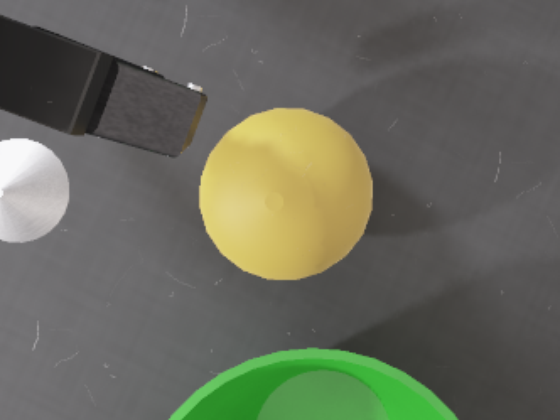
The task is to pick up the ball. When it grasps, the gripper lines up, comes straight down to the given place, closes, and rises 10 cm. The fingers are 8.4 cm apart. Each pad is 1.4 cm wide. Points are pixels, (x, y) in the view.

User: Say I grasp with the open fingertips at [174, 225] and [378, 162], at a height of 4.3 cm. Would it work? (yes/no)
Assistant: yes
